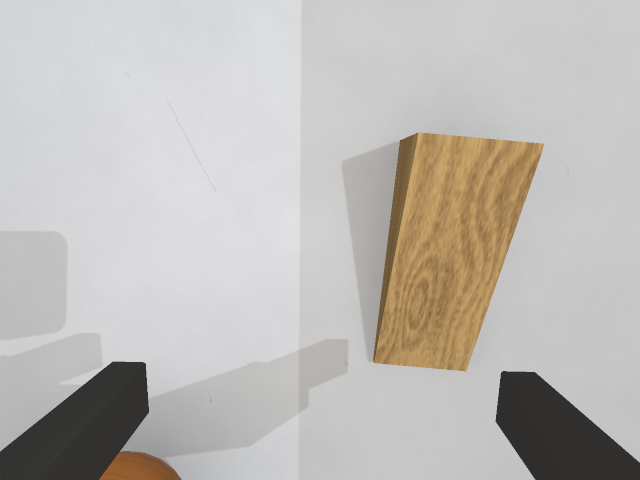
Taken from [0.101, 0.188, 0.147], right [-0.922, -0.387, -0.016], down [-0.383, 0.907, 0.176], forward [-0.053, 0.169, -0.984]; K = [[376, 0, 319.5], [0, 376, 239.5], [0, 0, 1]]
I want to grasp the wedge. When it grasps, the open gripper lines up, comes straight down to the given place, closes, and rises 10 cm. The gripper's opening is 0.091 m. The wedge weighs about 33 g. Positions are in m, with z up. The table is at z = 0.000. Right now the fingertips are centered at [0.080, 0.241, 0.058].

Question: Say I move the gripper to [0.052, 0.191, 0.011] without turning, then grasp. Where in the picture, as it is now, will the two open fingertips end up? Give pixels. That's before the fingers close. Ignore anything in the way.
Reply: [321, 228] and [573, 233]

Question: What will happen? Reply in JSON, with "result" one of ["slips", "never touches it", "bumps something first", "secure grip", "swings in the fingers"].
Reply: {"result": "secure grip"}

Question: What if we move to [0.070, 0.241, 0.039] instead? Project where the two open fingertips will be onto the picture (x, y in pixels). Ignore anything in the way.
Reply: [207, 365] and [499, 372]

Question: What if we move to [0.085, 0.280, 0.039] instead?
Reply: [121, 450] and [399, 458]

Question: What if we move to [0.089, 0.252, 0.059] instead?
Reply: [100, 412] and [447, 422]

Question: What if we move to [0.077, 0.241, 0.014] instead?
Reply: [210, 324] and [451, 330]
